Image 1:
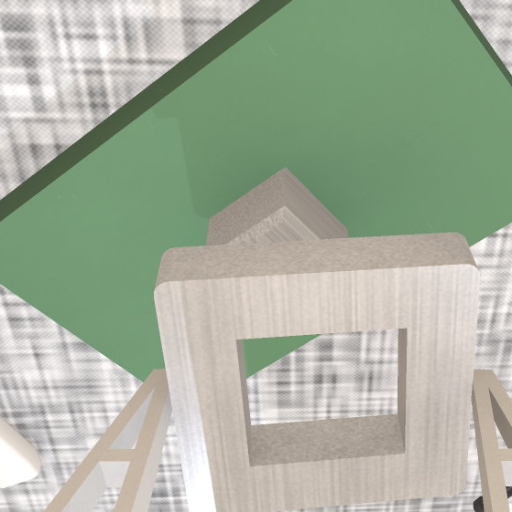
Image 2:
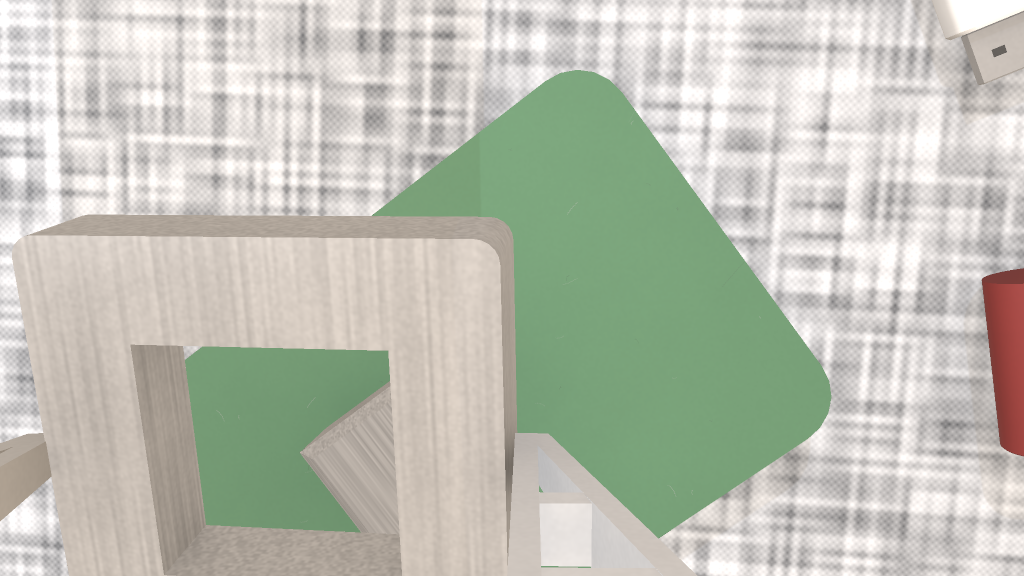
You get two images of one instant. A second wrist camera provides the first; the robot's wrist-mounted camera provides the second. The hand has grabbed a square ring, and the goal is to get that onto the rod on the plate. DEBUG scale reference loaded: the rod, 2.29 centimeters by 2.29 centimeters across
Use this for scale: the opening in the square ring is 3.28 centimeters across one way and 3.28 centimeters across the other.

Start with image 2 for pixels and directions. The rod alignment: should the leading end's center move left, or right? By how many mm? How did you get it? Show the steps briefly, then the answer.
Leading end at (303, 426), rod at (394, 473)
Gap along the axis ≈ 16.8 mm
Pushed straight on, it lands at (337, 398)
Its miss has a component of 55.3 px left
Scale that way ≈ 6.18 px/mm
Offset = 55.3 / 6.18 = 8.9 mm
=> 8.9 mm right
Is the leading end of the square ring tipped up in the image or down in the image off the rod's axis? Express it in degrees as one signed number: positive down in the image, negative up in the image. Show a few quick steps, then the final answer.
Leading end at (303, 426)
10 mm back along its center line: (277, 459)
If it were straight, that would be at (279, 447)
The difference has a component of 11.9 px down in the image
At about 7.47 px/mm, that's 11.9 / 7.47 = 1.6 mm
Its back end leans asin(1.6 / 10) = 9° that way, so its leading end points up in the image
=> -9
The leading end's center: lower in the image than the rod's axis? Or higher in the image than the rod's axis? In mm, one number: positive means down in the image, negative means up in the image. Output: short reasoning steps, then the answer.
Leading end at (303, 426), rod at (394, 473)
Gap along the axis ≈ 16.8 mm
Pushed straight on, it lands at (337, 398)
Its miss has a component of 73.6 px up in the image
Scale that way ≈ 6.12 px/mm
Offset = 73.6 / 6.12 = 12.0 mm
=> -12.0
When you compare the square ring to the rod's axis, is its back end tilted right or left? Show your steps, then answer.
Leading end at (303, 426)
10 mm back along its center line: (277, 459)
If it were straight, that would be at (279, 447)
The difference has a component of 2.5 px left
At about 7.51 px/mm, that's 2.5 / 7.51 = 0.3 mm
Its back end leans asin(0.3 / 10) = 2° that way, so its leading end points right
=> Left
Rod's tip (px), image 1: (278, 269)
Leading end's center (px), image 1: (322, 361)
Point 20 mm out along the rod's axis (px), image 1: (276, 333)
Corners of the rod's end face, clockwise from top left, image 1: (216, 265), (283, 221), (338, 274), (273, 313)
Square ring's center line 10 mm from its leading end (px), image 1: (324, 391)
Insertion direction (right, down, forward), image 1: [-0.09, -0.63, 0.77]
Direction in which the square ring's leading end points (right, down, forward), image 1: [-0.12, -0.50, 0.86]
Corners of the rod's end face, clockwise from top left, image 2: (312, 459), (404, 392), (476, 486), (384, 551)
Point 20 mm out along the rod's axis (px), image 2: (362, 519)
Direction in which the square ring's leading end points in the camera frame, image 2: [0.12, -0.28, 0.95]
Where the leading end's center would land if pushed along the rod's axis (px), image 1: (320, 308)
